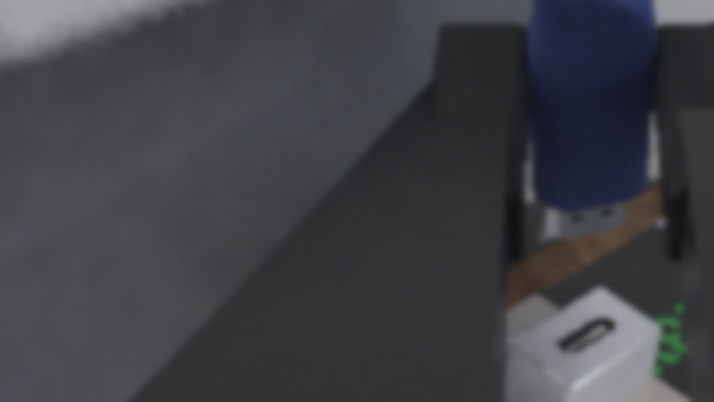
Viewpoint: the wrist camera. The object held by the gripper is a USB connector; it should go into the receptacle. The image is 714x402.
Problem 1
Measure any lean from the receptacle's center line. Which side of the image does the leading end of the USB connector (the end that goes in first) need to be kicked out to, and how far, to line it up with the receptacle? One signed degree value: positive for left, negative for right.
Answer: 6°
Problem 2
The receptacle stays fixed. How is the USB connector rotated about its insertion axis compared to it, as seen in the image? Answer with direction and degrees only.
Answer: clockwise 30 degrees
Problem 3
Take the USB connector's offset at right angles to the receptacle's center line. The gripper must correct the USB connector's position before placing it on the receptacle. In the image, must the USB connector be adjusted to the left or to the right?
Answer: To the right
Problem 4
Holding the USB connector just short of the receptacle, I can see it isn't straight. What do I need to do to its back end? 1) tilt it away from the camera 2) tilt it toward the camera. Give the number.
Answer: 1
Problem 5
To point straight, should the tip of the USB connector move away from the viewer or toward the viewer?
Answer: toward
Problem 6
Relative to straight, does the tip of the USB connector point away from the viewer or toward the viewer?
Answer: away
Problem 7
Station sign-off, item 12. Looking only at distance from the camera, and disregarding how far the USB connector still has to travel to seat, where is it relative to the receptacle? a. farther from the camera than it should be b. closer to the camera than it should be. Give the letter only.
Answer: a
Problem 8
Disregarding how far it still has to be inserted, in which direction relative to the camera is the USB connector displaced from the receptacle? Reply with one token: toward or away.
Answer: away
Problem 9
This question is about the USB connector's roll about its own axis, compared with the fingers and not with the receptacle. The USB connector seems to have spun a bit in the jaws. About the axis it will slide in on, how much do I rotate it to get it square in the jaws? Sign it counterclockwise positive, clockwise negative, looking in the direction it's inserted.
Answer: -16°
